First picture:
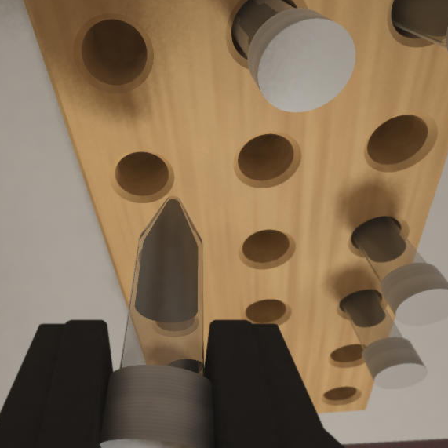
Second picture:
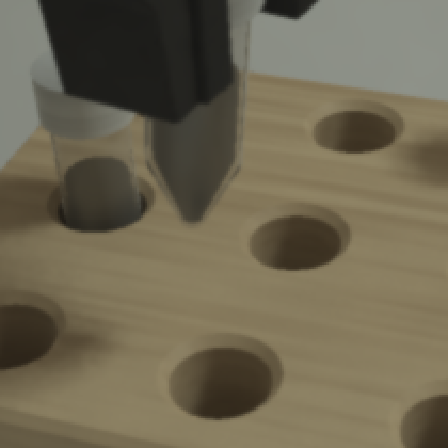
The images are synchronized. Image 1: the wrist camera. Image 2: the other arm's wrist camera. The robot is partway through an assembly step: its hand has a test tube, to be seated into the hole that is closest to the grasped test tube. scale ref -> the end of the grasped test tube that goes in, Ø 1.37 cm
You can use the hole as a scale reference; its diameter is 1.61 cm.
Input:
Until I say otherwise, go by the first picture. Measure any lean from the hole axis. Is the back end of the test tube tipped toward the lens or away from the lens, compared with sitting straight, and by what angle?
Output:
Away from the lens, 9.2°
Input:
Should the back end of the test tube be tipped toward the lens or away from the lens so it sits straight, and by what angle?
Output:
Toward the lens, 9.2°
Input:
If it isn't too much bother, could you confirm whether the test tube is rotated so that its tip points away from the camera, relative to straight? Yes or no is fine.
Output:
No
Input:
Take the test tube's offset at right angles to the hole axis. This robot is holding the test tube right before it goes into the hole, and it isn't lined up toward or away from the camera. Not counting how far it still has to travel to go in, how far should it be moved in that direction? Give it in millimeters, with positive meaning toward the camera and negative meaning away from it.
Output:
-8.2 mm
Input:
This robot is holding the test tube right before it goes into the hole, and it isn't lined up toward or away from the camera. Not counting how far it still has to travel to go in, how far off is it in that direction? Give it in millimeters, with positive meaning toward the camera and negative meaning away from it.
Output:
+8.2 mm
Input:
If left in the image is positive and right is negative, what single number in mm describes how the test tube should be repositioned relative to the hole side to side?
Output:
+8.4 mm
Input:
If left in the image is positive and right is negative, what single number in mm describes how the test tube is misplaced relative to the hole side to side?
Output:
-8.4 mm
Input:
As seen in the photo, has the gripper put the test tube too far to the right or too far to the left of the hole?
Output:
It has put it too far to the right.
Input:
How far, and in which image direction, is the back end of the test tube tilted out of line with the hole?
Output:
4.5° to the left
